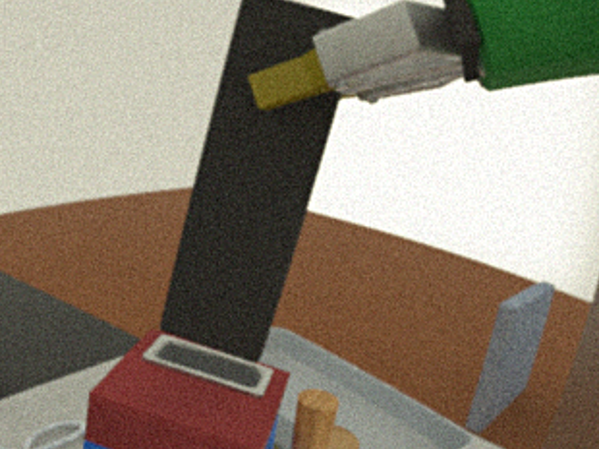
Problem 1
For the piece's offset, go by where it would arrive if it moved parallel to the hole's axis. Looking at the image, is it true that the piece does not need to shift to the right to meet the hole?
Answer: No
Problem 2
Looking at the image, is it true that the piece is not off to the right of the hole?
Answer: Yes
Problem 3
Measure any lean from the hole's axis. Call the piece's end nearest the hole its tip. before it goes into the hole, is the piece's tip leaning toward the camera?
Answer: yes
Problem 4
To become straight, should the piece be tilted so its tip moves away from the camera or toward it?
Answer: It should be tilted so its tip moves away from the camera.
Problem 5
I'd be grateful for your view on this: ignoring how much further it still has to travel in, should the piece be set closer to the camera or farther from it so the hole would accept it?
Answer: farther
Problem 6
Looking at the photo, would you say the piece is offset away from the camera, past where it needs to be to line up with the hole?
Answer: No
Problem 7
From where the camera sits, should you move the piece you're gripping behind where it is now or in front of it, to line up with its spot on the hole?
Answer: Behind
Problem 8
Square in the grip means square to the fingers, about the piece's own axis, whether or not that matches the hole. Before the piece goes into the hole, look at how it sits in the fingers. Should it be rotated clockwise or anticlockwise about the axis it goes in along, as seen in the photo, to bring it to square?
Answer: It should be rotated clockwise.
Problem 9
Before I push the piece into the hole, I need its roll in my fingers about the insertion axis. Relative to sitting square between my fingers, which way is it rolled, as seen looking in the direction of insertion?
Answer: Counterclockwise
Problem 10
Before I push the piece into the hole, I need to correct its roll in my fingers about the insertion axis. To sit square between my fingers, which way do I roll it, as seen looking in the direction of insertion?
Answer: Clockwise
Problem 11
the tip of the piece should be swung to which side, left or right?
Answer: right
